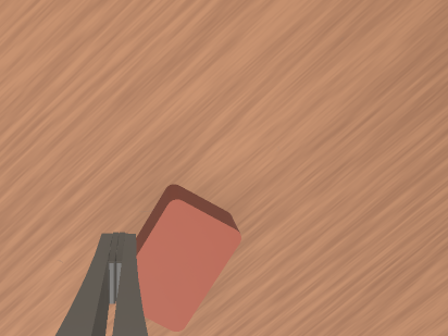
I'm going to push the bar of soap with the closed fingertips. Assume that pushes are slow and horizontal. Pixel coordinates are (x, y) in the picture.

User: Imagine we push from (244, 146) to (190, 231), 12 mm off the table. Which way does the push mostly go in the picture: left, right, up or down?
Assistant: down

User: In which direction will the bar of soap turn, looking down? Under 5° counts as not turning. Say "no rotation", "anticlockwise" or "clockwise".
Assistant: no rotation
